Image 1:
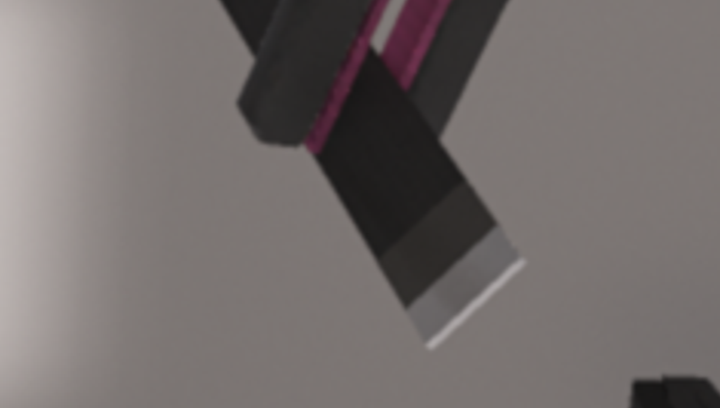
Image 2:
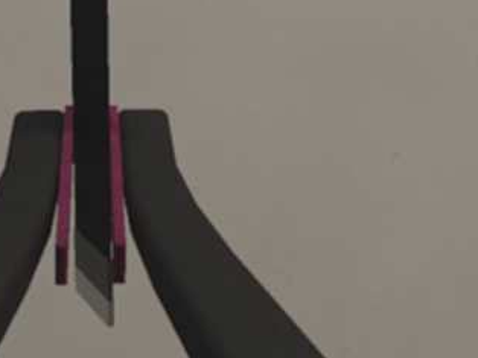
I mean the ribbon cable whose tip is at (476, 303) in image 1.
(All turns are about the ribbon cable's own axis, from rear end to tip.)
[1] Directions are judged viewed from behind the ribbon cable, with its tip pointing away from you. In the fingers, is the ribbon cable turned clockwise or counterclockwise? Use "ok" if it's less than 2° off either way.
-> counterclockwise
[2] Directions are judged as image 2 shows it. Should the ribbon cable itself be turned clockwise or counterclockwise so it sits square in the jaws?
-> clockwise
